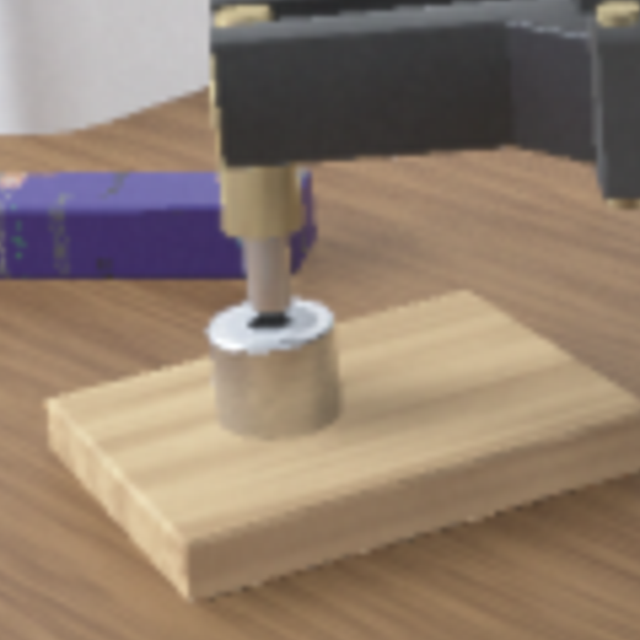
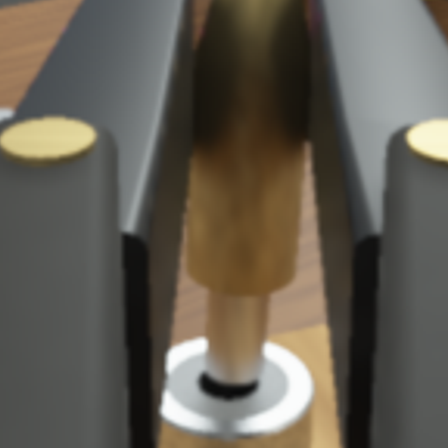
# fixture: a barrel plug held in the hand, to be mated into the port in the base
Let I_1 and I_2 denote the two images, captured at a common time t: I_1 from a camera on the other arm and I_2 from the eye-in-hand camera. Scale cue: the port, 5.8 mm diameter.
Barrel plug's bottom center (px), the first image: x=272, y=311
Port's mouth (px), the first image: x=271, y=322
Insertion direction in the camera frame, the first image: [0.10, 0.95, 0.29]
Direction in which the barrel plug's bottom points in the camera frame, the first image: [0.10, 0.96, 0.25]
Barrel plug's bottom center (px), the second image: x=234, y=373
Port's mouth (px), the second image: x=228, y=382
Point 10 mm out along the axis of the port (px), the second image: x=229, y=287
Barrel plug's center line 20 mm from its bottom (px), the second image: x=246, y=174
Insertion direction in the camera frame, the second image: [-0.01, 0.93, 0.38]
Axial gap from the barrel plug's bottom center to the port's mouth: 1.2 mm
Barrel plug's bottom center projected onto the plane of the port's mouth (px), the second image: x=233, y=384
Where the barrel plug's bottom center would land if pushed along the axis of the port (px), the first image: x=273, y=320
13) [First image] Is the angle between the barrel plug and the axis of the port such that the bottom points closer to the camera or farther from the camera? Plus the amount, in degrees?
2° closer
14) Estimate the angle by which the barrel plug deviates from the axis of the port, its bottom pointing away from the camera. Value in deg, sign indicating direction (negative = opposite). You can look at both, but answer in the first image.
-2
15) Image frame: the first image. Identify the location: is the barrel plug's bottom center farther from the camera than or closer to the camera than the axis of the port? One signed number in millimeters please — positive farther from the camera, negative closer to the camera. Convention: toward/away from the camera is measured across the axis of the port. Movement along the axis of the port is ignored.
0.5
